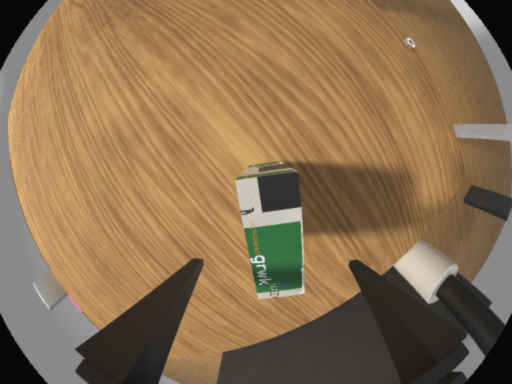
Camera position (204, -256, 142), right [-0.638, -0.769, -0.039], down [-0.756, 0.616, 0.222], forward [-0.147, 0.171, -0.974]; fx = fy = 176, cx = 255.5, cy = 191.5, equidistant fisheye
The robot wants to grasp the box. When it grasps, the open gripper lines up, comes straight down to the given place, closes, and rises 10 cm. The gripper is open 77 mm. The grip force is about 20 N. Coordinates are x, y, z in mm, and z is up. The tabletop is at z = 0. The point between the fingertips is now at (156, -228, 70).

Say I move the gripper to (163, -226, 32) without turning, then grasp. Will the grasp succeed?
Yes

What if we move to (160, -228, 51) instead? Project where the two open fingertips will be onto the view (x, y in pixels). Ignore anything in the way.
(208, 240) and (334, 242)

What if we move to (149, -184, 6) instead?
(198, 249) and (281, 254)

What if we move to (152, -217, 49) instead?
(206, 254) and (325, 258)
